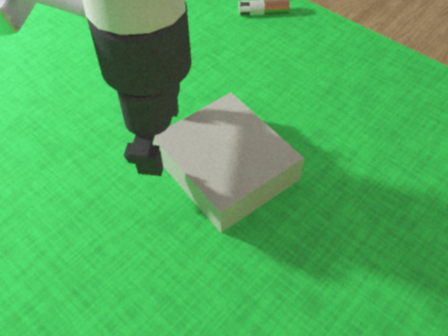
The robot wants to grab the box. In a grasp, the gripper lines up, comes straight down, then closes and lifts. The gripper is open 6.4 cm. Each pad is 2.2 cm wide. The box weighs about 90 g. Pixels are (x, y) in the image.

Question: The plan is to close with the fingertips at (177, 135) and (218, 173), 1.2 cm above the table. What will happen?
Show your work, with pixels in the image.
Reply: Way in: a finger hits the box at (227, 154).
Answer: A finger hits the box on the way in.
